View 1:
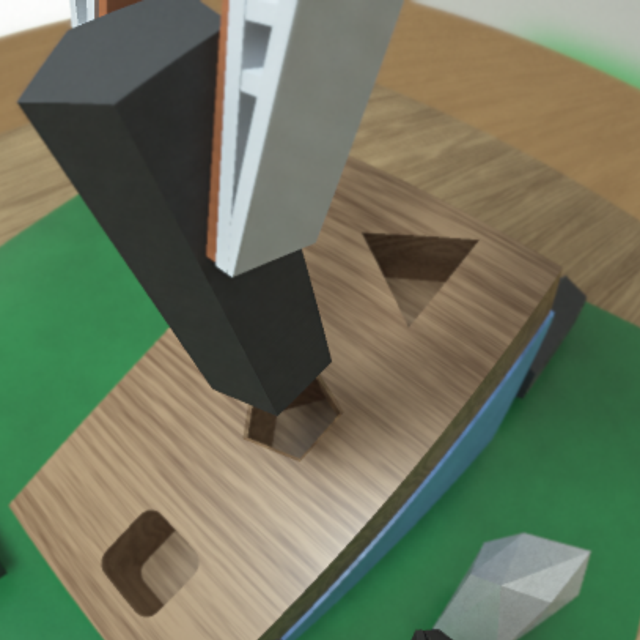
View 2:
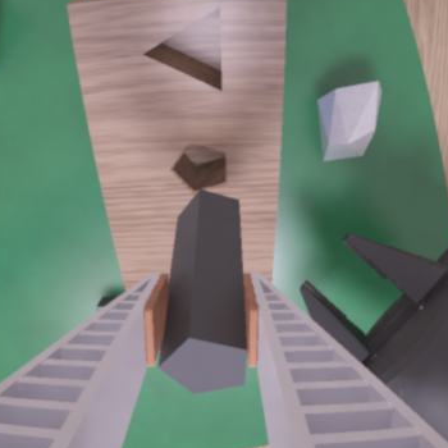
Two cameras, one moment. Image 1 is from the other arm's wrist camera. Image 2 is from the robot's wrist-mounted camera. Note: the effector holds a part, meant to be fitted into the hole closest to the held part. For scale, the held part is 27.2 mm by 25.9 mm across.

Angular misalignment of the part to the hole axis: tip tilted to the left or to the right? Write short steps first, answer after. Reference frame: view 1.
Tip at (268, 358)
50 mm back along its center line: (196, 201)
If it were straight, that would be at (179, 218)
The difference has a component of 16.8 px to the right
At about 6.24 px/mm, that's 16.8 / 6.24 = 2.7 mm
Its rear end leans asin(2.7 / 50) = 3° that way, so its tip points to the left
So: left
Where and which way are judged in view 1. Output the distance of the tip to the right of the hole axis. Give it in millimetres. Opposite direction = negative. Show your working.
Tip at (268, 358), hole at (289, 410)
Gap along the axis ≈ 39.6 mm
Pushed straight in, it lands at (305, 418)
Its miss has a component of 15.7 px to the right
Scale that way ≈ 3.44 px/mm
Offset = 15.7 / 3.44 = 4.6 mm
So: +4.6
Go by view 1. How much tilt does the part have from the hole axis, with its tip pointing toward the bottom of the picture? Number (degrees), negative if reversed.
+3
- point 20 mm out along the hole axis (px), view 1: (271, 382)
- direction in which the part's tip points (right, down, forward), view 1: [0.29, 0.45, 0.84]
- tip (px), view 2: (211, 216)
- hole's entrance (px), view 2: (201, 169)
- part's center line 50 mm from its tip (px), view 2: (208, 299)
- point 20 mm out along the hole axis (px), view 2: (200, 192)
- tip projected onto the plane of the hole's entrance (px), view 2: (212, 167)
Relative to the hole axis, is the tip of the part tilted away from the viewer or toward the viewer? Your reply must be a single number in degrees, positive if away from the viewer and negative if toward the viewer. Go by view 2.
+4
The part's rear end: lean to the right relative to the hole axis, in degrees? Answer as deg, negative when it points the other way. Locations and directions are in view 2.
0
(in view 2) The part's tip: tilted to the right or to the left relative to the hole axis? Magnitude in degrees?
0°
